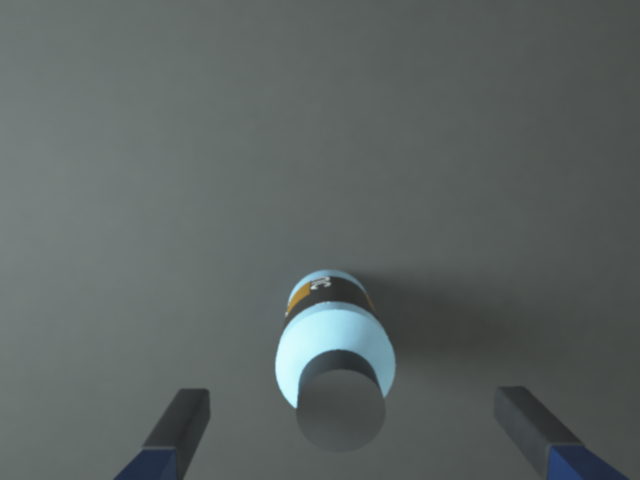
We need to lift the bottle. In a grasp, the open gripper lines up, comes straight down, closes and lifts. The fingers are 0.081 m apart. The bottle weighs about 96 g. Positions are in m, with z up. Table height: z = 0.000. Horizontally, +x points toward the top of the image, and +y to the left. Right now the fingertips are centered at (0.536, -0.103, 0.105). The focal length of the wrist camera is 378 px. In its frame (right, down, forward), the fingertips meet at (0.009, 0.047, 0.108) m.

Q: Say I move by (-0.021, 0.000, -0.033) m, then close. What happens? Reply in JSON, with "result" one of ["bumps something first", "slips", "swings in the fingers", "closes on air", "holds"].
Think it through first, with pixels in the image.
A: Open fingertips: (235, 406) and (448, 404)
Their height above the table: 0.072 m
Way in: clear.
The fingers overlap it by 0.024 m from their tips.
They meet a corner or a slope.
That's too steep for friction to hold.
Answer: {"result": "slips"}
